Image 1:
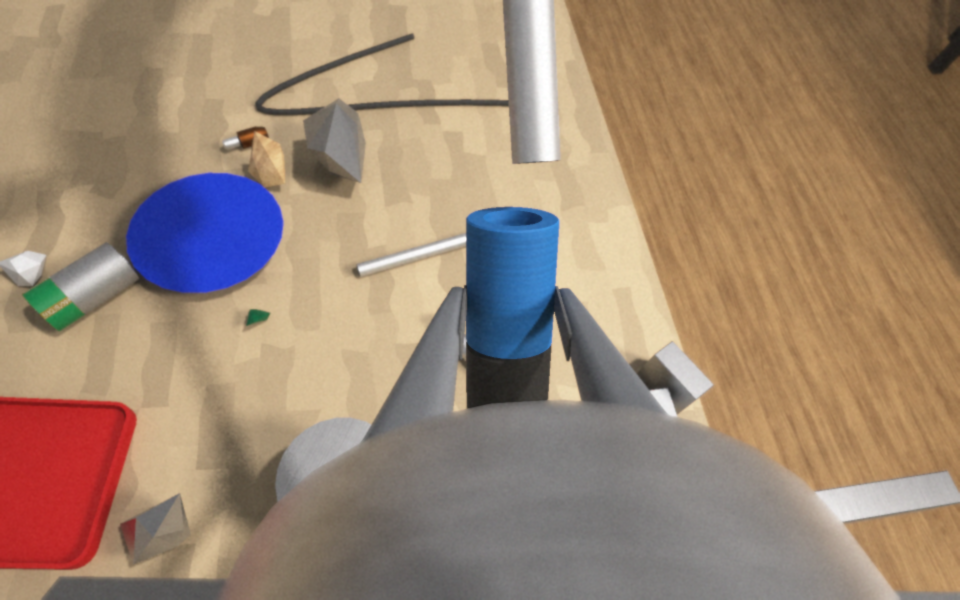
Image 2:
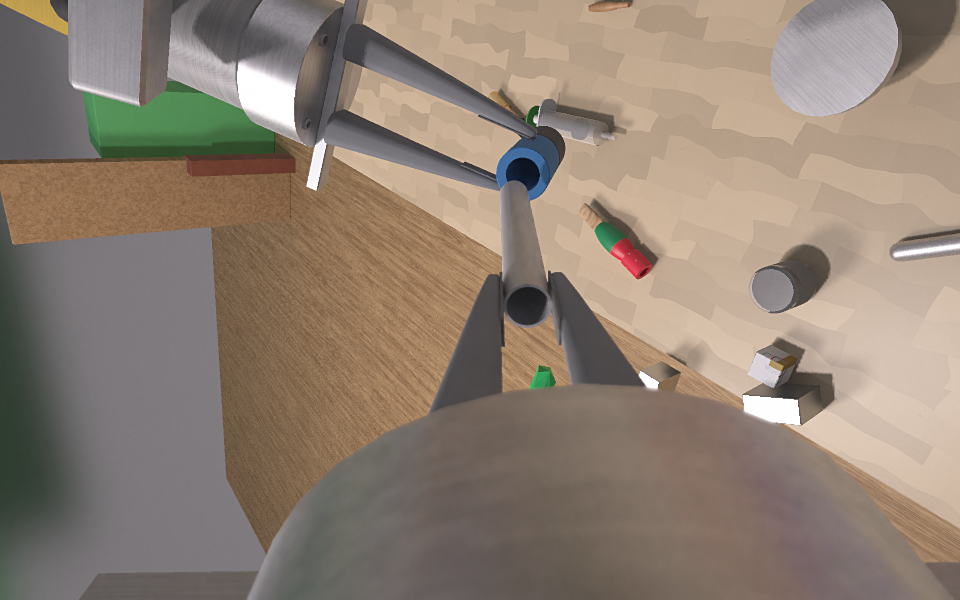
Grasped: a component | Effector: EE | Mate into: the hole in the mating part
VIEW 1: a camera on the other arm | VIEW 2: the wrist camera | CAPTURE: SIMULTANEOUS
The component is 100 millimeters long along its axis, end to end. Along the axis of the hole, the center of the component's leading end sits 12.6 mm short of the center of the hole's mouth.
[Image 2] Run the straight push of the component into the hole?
No. Swing the component's tail end 12.4° left, pivoting on its leading end. Shift the component 1 mm right and 5 mm up in the image. Then guide it straight in.
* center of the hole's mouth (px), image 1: [512, 217]
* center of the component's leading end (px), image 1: [536, 162]
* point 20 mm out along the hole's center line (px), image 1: [515, 127]
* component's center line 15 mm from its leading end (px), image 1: [532, 91]
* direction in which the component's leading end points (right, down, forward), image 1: [0.07, 0.97, 0.21]
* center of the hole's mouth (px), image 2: [522, 174]
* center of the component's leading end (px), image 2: [513, 194]
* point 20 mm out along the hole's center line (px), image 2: [513, 186]
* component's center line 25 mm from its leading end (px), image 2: [516, 212]
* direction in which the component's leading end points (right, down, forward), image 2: [0.02, -0.42, 0.91]
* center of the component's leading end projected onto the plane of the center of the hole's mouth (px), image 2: [519, 186]
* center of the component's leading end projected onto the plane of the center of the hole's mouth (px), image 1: [533, 217]
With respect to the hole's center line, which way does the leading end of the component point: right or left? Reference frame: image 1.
right
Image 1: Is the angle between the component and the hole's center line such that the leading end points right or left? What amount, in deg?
5.4° right
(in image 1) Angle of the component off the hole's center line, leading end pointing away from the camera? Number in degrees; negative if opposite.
-11.2
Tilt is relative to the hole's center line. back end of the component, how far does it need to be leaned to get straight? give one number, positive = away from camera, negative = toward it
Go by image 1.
-11.2°
